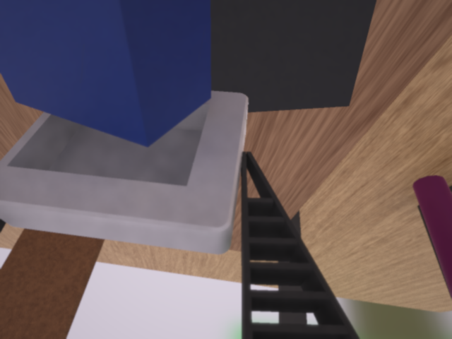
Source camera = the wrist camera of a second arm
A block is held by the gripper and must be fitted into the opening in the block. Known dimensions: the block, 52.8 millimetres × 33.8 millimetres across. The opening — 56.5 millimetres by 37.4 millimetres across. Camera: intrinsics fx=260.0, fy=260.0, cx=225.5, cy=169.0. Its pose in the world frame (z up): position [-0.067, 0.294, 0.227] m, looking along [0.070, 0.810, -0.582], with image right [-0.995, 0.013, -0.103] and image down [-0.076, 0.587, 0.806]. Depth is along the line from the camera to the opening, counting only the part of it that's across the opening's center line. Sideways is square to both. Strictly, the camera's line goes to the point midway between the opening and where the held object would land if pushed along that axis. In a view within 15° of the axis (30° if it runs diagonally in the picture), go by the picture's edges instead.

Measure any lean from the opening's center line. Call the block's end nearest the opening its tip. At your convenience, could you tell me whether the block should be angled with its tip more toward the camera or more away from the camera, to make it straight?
Away

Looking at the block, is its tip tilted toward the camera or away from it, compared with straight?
toward

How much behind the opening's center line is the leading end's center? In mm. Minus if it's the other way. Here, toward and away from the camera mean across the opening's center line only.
6.0

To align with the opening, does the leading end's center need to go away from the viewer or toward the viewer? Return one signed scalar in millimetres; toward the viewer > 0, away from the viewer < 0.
6.0

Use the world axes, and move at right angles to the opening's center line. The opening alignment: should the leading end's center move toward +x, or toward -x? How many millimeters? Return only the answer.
0.4 mm -x

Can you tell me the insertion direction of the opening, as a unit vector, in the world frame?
[0.00, 1.00, 0.05]

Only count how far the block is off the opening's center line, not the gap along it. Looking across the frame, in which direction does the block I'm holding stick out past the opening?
To the right.

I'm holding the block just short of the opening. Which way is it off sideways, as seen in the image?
Right.

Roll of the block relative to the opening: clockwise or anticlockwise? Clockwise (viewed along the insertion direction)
Clockwise

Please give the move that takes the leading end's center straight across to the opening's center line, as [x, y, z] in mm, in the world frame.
[-0.4, -0.3, 7.0]

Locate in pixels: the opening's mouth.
(118, 132)

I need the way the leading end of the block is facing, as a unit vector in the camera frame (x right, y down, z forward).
[-0.03, 0.77, 0.64]

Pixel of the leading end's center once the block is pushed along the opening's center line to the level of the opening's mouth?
(124, 118)
